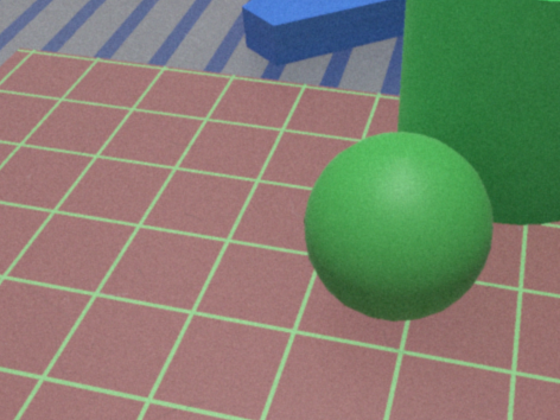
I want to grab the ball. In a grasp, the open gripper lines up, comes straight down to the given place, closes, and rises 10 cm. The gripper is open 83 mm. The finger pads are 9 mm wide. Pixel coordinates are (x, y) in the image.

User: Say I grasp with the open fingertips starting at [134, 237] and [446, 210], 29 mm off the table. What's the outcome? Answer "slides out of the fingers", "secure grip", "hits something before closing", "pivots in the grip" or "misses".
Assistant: hits something before closing
